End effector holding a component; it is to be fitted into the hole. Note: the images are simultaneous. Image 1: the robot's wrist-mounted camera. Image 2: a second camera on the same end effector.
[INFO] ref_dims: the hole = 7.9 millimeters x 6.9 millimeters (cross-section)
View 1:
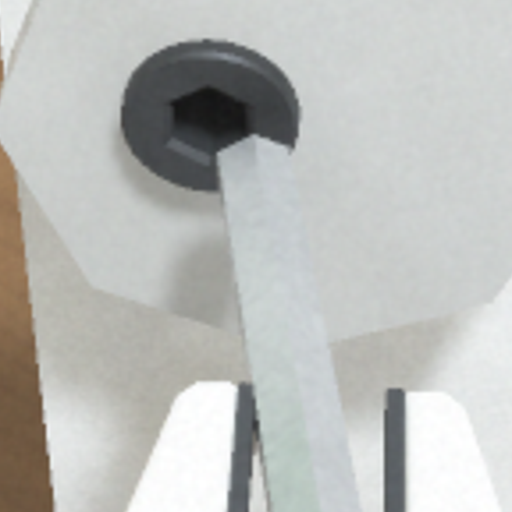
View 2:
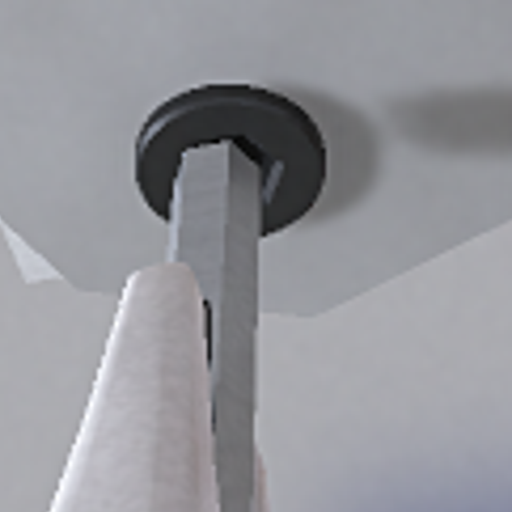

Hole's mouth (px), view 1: (209, 126)
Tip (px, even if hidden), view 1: (252, 162)
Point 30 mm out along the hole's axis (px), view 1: (179, 363)
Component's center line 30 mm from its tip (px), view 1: (297, 419)
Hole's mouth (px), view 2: (229, 174)
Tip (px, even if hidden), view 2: (217, 175)
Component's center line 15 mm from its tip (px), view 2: (210, 279)
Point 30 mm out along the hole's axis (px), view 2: (222, 446)
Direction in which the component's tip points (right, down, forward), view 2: [0.06, -0.52, 0.85]
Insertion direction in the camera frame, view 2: [0.05, -0.66, 0.75]
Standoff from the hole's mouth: 4.7 mm
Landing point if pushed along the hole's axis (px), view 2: (218, 137)
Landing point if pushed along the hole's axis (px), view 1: (255, 129)
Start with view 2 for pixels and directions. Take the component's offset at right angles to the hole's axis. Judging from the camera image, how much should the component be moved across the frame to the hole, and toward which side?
1.0 mm toward the right
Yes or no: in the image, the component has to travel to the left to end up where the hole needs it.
No
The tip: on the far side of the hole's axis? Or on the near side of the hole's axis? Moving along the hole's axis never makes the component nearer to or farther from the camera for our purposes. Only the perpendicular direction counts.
Near side
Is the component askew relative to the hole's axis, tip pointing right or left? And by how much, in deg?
Right, 1°
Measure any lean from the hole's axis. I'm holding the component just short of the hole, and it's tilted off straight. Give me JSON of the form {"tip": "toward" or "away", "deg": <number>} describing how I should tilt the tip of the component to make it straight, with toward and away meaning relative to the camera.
{"tip": "toward", "deg": 10}
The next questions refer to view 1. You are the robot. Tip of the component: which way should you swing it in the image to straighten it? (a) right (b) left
a
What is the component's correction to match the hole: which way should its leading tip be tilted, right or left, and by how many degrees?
Right, 10 degrees
